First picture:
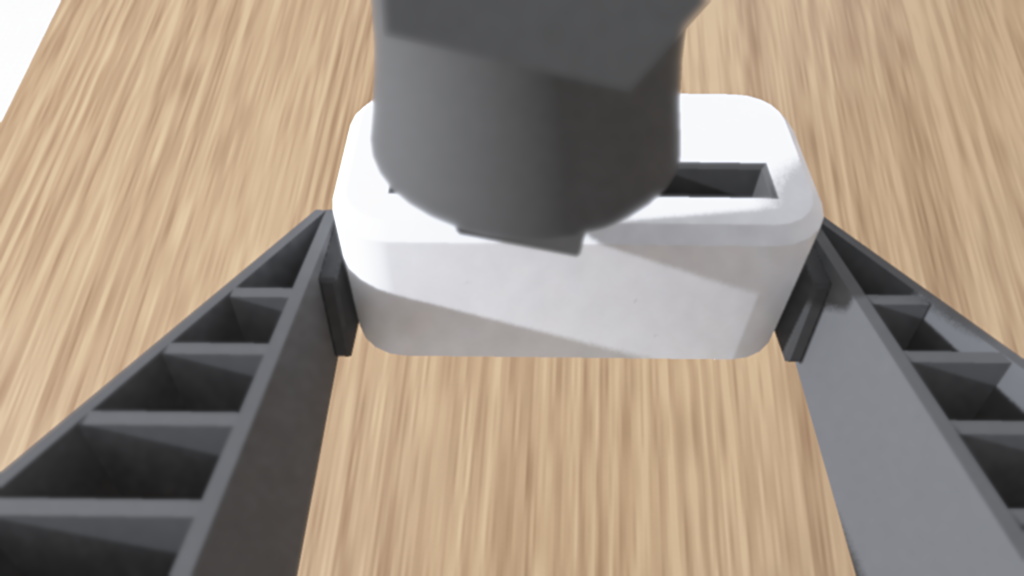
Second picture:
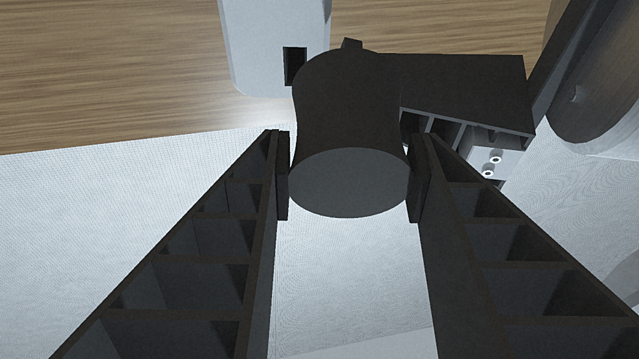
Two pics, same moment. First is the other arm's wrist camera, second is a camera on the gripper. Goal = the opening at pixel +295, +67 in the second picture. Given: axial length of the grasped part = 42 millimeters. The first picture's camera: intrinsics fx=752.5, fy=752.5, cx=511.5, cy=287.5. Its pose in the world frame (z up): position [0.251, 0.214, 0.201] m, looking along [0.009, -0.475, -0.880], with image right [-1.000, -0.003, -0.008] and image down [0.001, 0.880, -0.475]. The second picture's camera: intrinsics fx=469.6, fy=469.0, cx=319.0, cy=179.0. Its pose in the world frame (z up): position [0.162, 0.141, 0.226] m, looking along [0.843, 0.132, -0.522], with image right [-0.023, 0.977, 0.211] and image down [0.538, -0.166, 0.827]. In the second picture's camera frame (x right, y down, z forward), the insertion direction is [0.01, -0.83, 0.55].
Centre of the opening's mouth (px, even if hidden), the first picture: (452, 176)
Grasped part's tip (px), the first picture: (522, 230)
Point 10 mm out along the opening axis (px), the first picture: (448, 108)
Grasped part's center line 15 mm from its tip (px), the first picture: (525, 113)
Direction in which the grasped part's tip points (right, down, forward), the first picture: [-0.01, 0.66, 0.75]
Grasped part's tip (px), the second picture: (345, 56)
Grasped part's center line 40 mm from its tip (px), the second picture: (349, 180)
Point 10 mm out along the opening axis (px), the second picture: (294, 92)
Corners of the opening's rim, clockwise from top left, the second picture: (284, 48), (304, 48), (304, 85), (286, 84)
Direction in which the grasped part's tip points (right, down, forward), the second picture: [0.01, -0.83, 0.55]
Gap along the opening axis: 4 mm
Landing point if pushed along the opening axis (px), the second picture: (345, 45)
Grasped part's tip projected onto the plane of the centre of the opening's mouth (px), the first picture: (521, 259)

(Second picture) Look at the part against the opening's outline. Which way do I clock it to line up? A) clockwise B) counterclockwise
B

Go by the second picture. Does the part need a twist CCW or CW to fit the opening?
It needs a 14° twist CCW.

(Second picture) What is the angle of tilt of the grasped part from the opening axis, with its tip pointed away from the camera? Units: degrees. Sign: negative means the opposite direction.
0

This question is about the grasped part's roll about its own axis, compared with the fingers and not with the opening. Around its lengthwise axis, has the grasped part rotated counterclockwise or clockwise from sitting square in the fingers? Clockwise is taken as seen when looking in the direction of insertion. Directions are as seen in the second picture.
Clockwise

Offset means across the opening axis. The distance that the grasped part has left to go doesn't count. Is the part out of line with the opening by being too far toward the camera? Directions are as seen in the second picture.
Yes

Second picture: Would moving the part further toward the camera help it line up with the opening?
No

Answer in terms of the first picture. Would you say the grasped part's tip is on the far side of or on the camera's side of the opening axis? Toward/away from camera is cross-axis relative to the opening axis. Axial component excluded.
Camera's side
